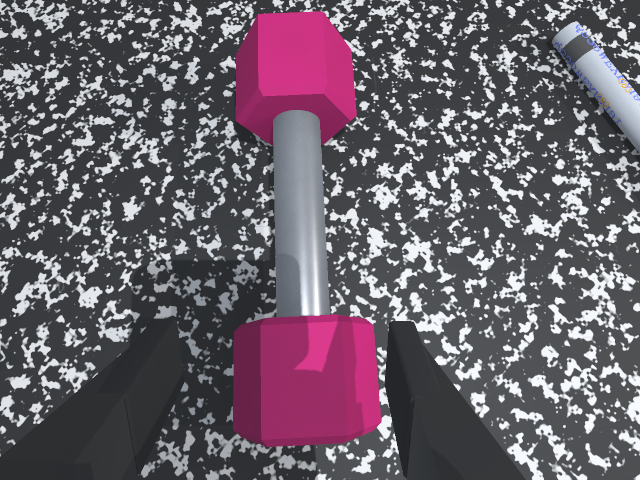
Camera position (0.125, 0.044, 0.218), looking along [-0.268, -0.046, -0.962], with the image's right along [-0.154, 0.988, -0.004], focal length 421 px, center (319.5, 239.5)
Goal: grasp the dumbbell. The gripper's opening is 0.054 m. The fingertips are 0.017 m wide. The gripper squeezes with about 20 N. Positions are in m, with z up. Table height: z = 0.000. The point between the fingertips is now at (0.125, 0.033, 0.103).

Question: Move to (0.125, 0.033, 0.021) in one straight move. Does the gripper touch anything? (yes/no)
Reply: yes

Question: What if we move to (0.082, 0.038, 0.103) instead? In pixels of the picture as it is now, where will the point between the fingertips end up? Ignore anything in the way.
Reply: (326, 201)

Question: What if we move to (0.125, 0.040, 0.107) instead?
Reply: (306, 356)

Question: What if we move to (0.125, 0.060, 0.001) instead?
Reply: (355, 364)
